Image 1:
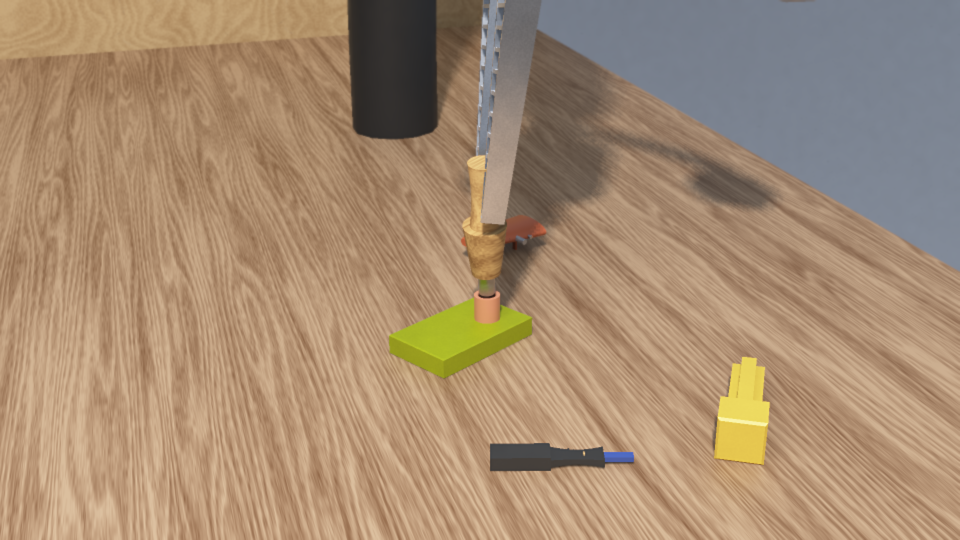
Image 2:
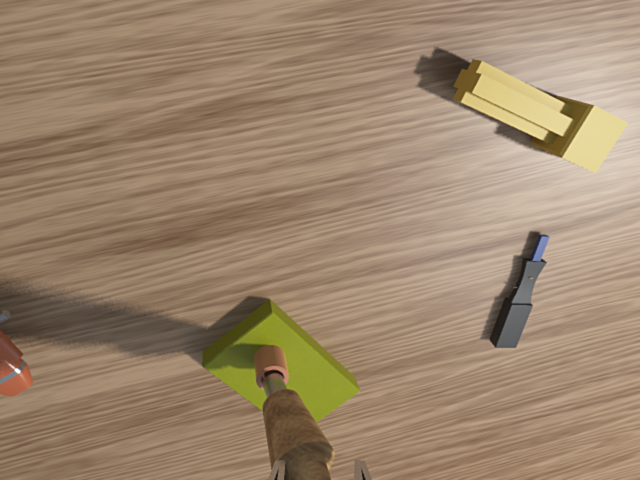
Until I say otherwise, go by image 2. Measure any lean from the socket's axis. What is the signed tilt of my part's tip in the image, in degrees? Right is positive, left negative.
-9.2°
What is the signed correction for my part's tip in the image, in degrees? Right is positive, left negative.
9.2°
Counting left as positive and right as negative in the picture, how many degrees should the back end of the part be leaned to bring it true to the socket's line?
9.2°
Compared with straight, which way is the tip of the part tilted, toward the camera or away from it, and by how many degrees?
Toward the camera, 3.3°
